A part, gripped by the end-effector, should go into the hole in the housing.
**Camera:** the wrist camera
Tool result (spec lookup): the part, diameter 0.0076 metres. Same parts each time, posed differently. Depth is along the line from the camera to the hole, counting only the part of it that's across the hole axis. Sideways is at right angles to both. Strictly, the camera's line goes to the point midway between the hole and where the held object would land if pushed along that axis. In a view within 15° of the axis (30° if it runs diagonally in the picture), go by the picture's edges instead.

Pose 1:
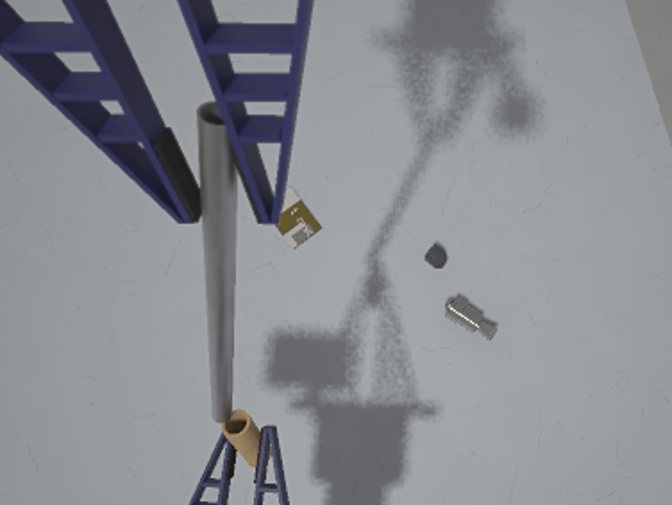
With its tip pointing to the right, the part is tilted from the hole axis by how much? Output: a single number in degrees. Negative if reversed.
-17
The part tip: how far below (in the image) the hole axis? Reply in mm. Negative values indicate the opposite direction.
-3.3
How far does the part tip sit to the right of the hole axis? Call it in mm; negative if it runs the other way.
-6.0
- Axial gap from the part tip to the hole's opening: 1.3 mm

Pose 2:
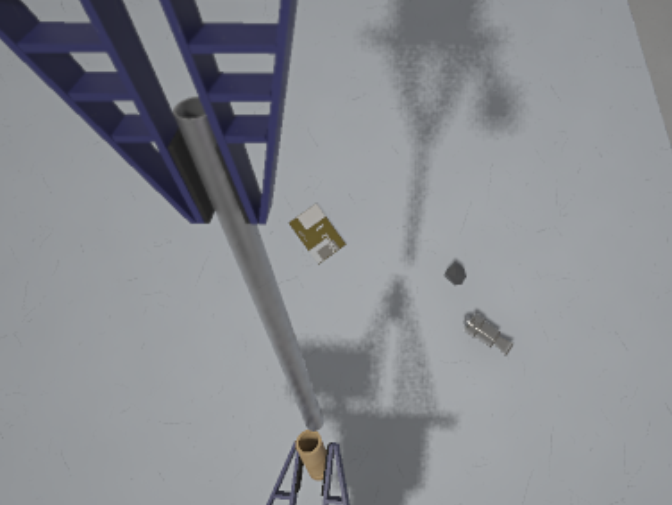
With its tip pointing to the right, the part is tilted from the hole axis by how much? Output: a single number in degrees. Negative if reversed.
0
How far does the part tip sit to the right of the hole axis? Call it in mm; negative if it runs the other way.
5.5
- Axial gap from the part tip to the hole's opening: 23.8 mm

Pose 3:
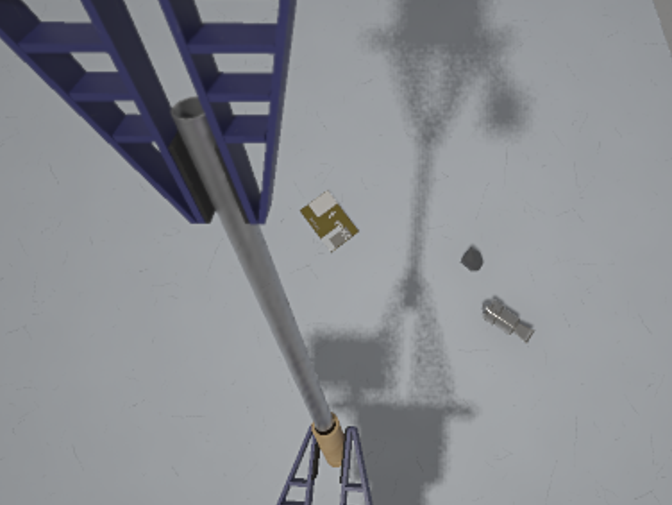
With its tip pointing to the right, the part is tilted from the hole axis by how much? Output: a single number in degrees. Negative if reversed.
0
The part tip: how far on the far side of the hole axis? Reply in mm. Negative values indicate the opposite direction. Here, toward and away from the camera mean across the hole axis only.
0.0
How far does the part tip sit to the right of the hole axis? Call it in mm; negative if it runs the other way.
0.0
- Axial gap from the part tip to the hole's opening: 3.0 mm

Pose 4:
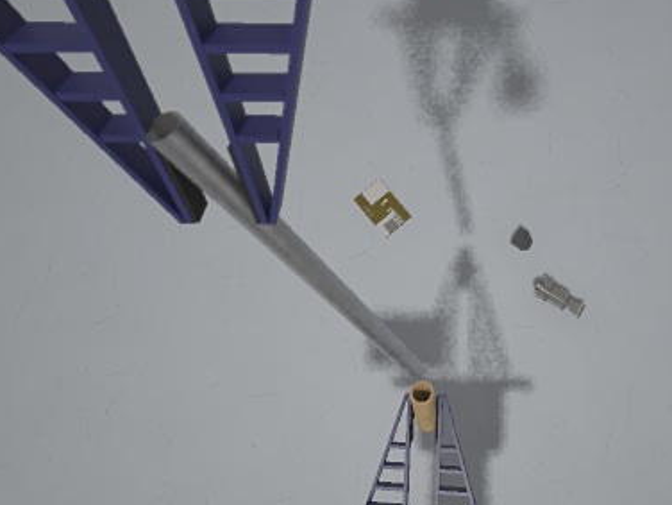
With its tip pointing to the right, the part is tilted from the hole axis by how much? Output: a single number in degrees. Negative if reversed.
13
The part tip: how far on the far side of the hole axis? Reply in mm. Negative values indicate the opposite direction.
0.1
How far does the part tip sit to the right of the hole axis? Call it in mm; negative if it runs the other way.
0.2
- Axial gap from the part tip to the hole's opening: 23.4 mm

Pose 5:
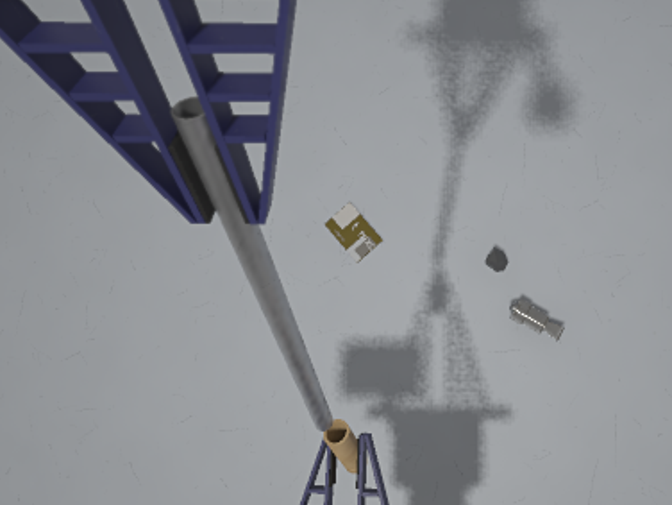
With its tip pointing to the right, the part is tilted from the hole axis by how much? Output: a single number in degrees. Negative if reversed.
-7
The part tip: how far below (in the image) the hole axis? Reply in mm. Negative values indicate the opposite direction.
-0.2
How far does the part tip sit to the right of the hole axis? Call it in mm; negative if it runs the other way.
-2.2
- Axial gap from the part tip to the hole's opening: 11.2 mm

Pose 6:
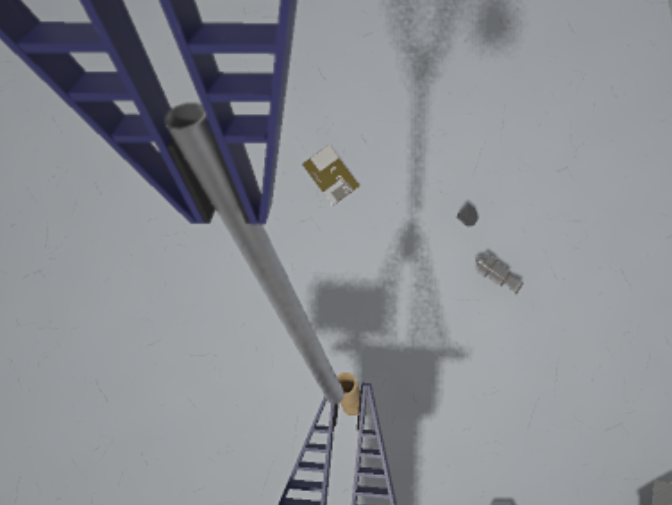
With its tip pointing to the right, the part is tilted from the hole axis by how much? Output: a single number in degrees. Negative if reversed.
1
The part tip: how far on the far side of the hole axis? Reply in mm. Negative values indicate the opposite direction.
-10.6
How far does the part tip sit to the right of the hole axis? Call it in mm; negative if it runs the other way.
-5.8
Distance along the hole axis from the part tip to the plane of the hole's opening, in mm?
Can't tell exactly from this far: about 6 to 33 mm. A closer look would settle it.

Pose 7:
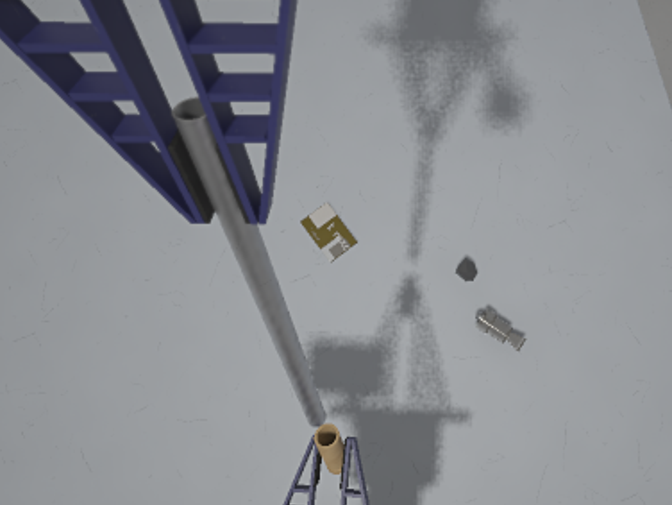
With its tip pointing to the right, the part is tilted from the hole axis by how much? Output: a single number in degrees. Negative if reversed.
-1
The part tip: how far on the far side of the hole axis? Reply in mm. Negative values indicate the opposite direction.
-1.2
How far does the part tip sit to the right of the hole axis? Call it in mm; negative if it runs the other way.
-0.8
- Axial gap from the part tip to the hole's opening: 24.9 mm

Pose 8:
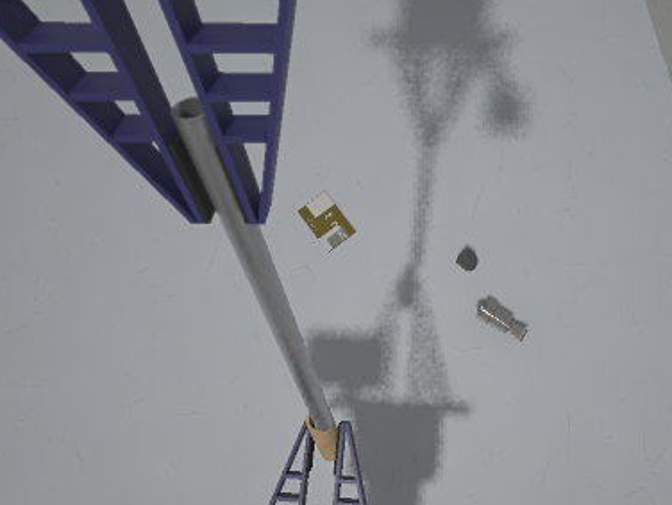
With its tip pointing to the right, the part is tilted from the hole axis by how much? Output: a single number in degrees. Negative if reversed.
0
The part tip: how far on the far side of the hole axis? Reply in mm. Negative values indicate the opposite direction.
-6.3
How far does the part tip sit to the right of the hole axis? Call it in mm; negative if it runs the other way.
1.3
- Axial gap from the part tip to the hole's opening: 9.2 mm
